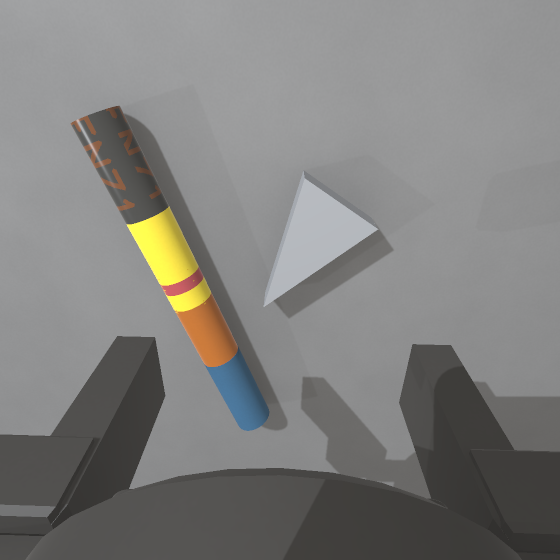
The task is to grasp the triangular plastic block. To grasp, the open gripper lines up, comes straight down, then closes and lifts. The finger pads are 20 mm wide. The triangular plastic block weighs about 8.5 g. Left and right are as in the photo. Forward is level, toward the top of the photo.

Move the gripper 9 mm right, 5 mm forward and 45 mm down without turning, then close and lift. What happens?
A finger catches its edge, and pushes it aside.
